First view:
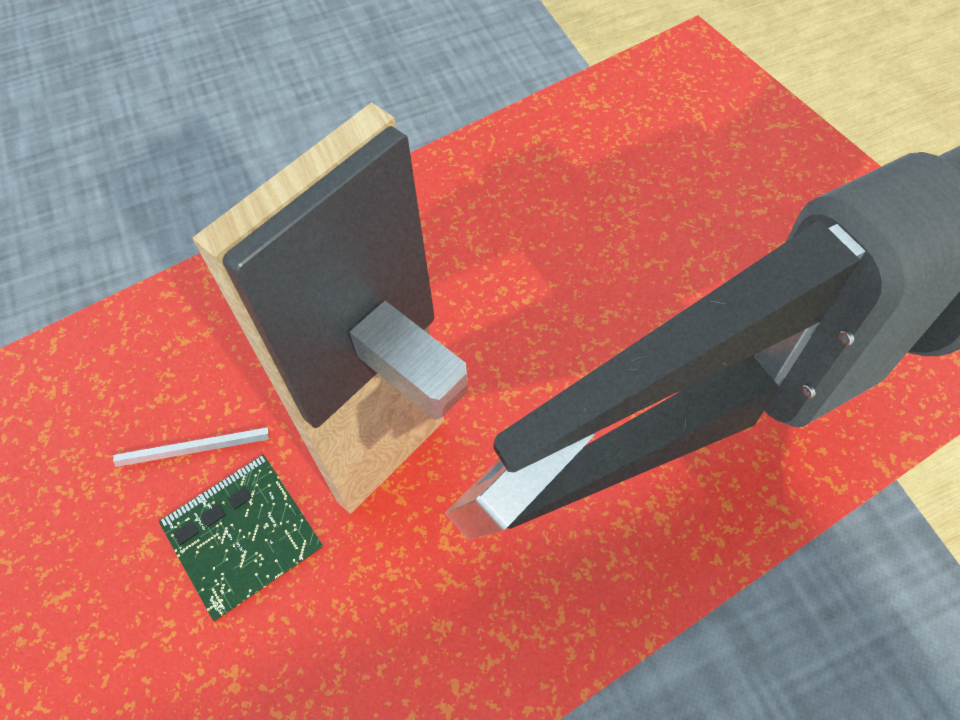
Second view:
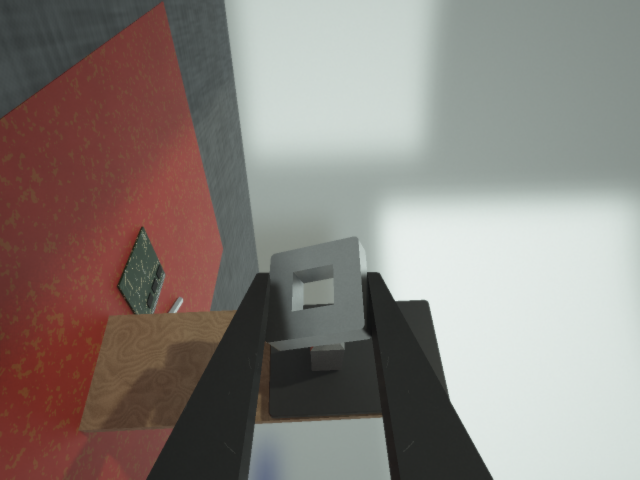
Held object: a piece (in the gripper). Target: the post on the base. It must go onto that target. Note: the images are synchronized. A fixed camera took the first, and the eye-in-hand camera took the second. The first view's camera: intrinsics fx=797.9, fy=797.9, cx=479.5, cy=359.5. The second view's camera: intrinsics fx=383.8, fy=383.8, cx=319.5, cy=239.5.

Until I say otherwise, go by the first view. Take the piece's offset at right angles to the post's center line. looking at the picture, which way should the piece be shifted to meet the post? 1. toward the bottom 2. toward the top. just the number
2
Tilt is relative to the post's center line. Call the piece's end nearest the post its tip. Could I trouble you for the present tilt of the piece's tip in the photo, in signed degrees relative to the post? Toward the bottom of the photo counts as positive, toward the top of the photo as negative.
-8°
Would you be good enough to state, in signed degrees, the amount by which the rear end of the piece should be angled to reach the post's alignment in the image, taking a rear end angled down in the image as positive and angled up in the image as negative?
-8°
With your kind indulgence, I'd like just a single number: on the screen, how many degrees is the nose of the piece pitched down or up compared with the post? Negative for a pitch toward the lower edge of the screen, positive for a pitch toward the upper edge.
+8°
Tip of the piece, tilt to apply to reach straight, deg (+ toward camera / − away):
-20°
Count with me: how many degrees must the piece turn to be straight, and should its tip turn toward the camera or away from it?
20 degrees, away from the camera.
